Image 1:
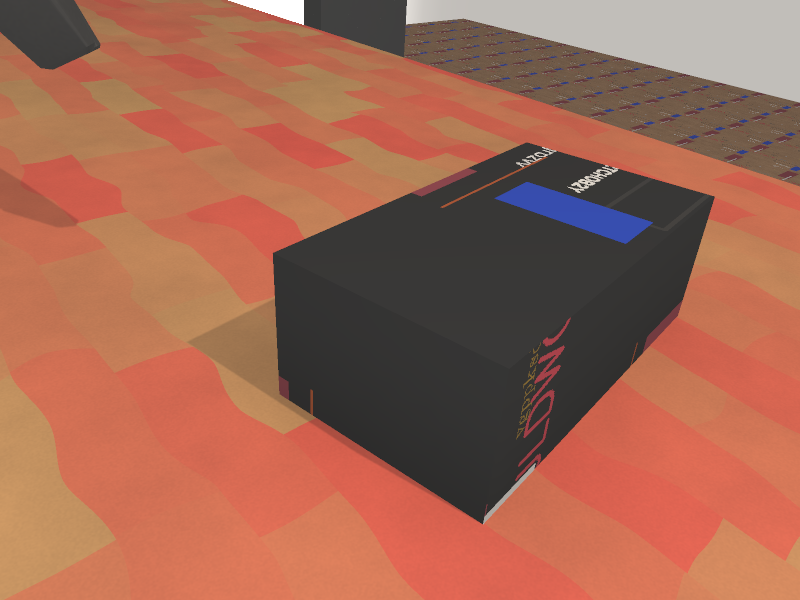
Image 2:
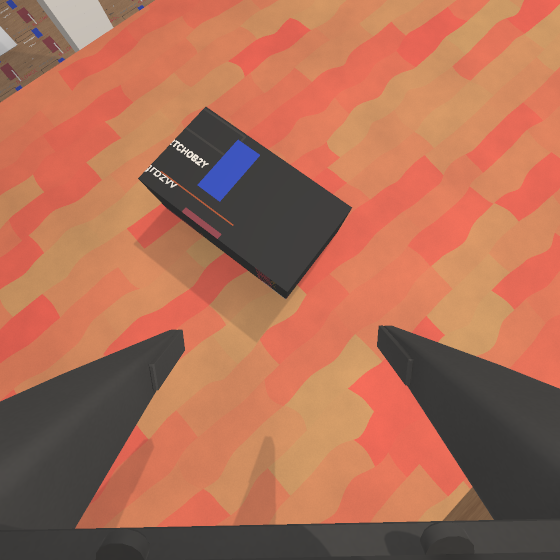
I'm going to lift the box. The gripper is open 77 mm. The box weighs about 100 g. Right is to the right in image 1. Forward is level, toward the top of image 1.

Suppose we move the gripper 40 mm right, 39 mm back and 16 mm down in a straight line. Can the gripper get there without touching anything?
Yes
